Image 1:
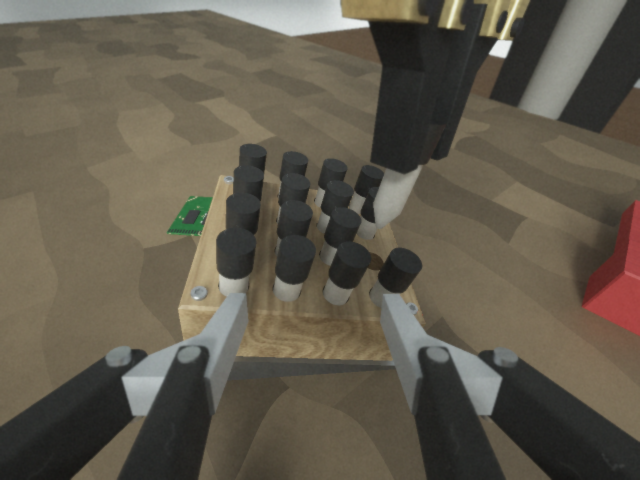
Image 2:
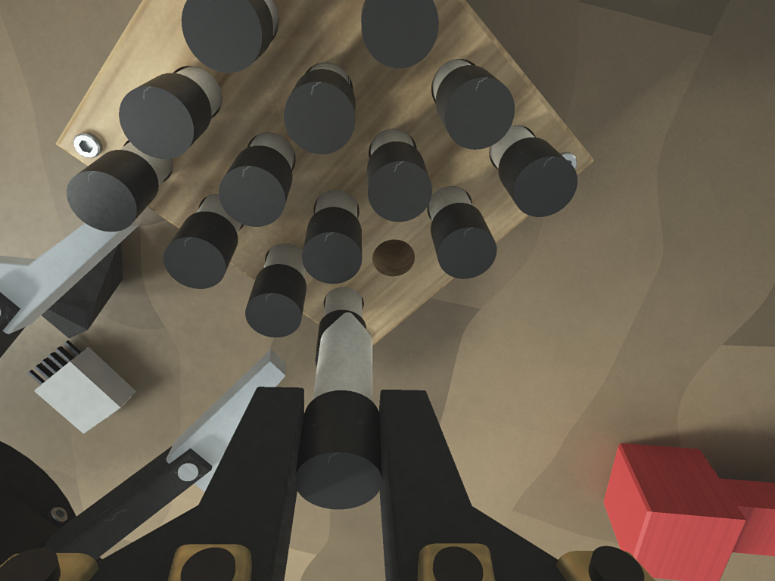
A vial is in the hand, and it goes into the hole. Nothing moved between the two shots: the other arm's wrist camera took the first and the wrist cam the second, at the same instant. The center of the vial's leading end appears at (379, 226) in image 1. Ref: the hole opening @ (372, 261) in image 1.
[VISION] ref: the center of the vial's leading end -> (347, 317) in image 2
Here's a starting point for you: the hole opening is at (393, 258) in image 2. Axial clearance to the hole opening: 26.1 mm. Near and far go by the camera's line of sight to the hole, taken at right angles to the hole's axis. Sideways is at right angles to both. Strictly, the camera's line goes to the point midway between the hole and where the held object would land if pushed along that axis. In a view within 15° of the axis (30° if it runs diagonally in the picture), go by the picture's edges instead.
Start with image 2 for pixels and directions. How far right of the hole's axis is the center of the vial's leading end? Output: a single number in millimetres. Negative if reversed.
-11

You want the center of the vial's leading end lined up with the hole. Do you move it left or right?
right

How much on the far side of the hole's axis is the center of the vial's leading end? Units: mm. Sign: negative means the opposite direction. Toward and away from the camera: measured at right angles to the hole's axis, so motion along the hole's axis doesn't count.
-1

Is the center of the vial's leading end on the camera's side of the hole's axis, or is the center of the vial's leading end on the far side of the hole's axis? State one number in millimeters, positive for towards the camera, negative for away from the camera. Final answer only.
1

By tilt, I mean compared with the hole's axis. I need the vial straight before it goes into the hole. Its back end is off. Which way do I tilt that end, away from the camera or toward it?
Away from the camera.

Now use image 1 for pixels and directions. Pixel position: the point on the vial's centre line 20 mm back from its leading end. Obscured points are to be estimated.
(398, 180)

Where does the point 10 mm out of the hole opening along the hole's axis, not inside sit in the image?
(380, 245)

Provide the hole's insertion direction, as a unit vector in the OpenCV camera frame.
[-0.23, 0.70, 0.67]

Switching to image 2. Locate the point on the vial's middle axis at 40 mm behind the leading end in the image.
(338, 477)

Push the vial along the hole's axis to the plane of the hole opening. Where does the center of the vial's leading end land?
(349, 255)

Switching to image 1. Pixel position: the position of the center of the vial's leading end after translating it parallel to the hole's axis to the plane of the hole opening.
(356, 271)
